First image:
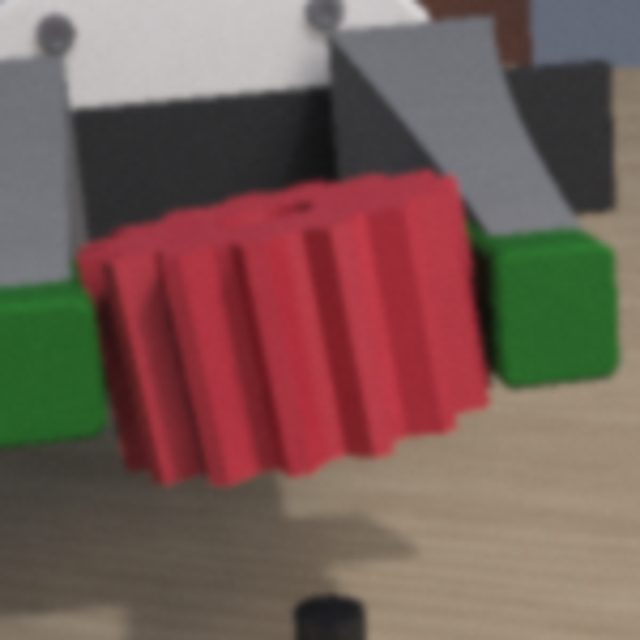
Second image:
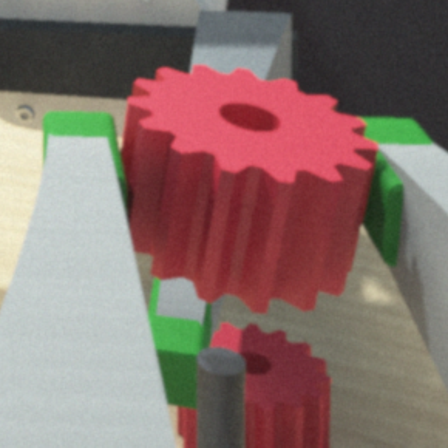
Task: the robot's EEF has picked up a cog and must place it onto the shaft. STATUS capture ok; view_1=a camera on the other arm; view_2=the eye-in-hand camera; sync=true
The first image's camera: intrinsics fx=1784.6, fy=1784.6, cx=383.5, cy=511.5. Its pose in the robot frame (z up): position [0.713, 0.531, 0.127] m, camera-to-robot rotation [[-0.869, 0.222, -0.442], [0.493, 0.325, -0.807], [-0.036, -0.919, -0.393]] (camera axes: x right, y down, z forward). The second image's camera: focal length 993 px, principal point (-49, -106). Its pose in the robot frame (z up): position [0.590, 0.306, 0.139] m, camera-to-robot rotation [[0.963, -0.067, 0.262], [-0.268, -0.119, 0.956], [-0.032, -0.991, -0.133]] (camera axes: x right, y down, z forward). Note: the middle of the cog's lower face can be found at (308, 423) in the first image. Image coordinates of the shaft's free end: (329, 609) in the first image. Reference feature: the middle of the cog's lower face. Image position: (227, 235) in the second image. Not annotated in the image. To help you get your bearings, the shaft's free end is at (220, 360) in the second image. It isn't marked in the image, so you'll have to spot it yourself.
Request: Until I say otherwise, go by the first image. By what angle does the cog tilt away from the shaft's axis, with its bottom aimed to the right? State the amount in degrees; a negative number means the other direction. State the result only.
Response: 8

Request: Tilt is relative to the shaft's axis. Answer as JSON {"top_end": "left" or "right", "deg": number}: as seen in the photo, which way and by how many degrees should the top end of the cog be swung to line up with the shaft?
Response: {"top_end": "right", "deg": 8}

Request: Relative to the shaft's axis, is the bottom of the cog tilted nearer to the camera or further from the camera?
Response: Nearer

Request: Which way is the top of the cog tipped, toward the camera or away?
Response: away

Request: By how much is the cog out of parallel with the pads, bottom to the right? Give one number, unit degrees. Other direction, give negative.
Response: 6

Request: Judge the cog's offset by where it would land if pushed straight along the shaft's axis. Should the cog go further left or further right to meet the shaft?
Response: right
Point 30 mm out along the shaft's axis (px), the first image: (310, 257)
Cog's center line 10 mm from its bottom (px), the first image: (283, 300)
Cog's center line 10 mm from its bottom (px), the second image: (240, 165)
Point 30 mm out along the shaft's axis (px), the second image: (221, 137)
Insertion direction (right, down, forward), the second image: [0.03, 0.99, 0.13]
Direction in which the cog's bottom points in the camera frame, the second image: [-0.09, 0.96, 0.26]
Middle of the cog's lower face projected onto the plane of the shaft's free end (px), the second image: (227, 358)
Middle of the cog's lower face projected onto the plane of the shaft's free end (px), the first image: (319, 613)

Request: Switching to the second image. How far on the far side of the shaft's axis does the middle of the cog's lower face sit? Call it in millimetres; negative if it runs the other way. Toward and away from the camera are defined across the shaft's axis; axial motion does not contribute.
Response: 0.7
